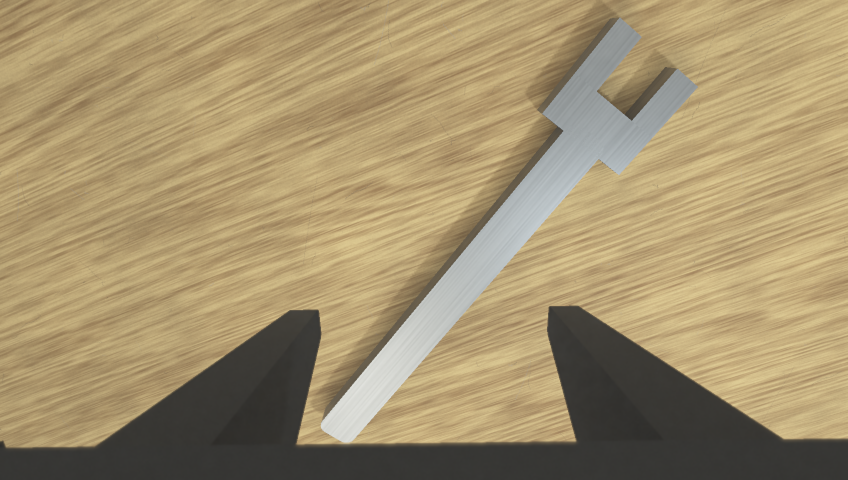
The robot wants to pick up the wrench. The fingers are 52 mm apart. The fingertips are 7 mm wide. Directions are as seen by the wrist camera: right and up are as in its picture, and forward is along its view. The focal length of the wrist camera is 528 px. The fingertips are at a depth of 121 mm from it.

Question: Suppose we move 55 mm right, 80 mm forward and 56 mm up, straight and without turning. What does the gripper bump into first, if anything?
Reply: Nothing

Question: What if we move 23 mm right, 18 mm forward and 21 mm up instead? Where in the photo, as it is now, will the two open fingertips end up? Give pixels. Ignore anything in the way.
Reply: (421, 229) and (620, 226)
